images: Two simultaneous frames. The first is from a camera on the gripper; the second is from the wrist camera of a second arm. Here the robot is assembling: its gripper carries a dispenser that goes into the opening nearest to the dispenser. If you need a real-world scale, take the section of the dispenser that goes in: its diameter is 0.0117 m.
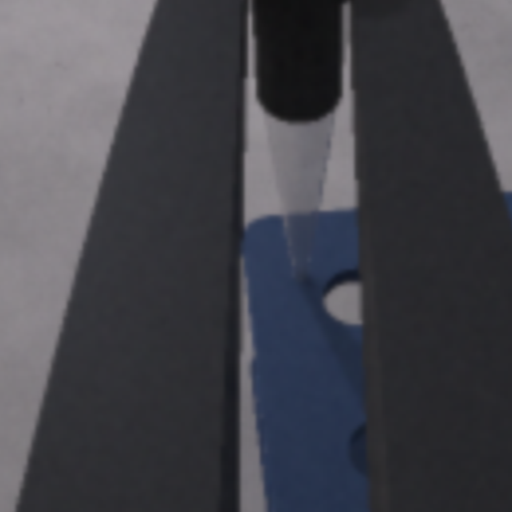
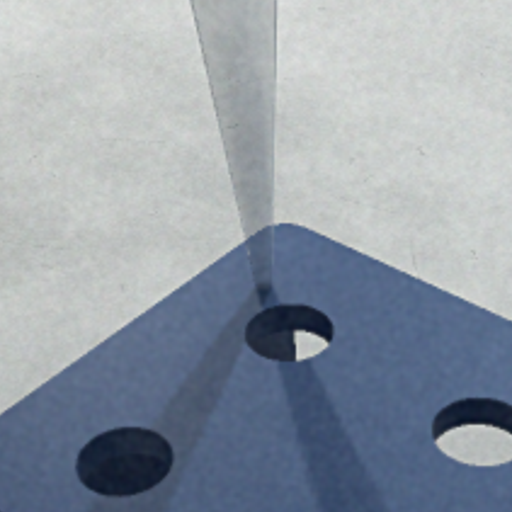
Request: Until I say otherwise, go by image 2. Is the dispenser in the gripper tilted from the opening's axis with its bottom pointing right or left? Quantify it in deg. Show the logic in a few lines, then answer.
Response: Bottom at (263, 285)
30 mm back along its center line: (243, 94)
If it were straight, that would be at (249, 92)
The difference has a component of 6.0 px left
At about 8.07 px/mm, that's 6.0 / 8.07 = 0.7 mm
Its rear end leans asin(0.7 / 30) = 1° that way, so its bottom points right
=> Right, 1 degree
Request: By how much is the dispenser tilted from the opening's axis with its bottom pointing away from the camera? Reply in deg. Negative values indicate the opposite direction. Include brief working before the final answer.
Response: If it were straight, the dispenser would be seen about 53° from end-on
It's seen about 52° from end-on
Its rear end leans 53 - 52 = 1° toward the camera, so its bottom points away from the camera
=> 1
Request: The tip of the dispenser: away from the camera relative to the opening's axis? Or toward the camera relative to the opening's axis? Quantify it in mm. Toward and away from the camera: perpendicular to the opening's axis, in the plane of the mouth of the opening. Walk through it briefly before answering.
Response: Image 2: bottom at (263, 285), opening at (289, 332)
Image 1: bottom at (301, 275), opening at (357, 296)
Let g be the gap along the axis, d the offset away from image 2's camera, and s the offset to the right in image 2
s ≈ -3.1 mm
In image 2 it looks 6.7 mm out along the axis: 0.77 g + 0.64 d + 0.01 s = 6.7
In image 1 it looks -10.3 mm across the axis (right is positive): -0.82 d + 0.57 s = -10.3
Solving: g = 0.1 mm, d = 10.4 mm
=> Away, 10.4 mm
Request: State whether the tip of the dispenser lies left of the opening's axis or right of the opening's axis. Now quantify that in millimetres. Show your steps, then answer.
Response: Bottom at (263, 285), opening at (289, 332)
Gap along the axis ≈ 0.2 mm
Pushed straight in, it lands at (263, 286)
Its miss has a component of 22.3 px left
Scale that way ≈ 7.27 px/mm
Offset = 22.3 / 7.27 = 3.1 mm
=> Left, 3.1 mm
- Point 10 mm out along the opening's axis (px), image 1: (359, 265)
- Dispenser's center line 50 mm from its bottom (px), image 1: (299, 95)
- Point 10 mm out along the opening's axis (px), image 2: (285, 272)
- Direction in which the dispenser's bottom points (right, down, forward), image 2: [0.09, 0.70, 0.71]
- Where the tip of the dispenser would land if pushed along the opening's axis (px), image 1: (301, 276)
